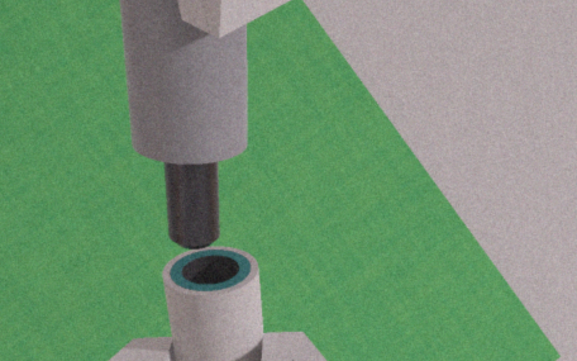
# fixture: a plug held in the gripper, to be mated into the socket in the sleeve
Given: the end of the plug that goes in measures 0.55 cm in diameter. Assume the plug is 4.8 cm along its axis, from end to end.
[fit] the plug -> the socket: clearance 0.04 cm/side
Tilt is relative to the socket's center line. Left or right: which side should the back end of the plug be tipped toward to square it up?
Left
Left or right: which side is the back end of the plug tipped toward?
Right
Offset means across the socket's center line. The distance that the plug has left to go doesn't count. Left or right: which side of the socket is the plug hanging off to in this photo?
left
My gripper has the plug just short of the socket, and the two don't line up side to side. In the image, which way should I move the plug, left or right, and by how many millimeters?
Right, 1.3 mm
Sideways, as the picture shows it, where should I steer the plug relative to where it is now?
Further right
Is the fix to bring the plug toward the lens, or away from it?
Toward the lens, 2.2 mm.
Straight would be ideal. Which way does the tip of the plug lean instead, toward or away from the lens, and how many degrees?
Toward the lens, 2°
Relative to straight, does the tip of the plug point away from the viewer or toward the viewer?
toward
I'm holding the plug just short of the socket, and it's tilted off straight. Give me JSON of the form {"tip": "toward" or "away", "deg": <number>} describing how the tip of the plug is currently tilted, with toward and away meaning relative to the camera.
{"tip": "toward", "deg": 2}
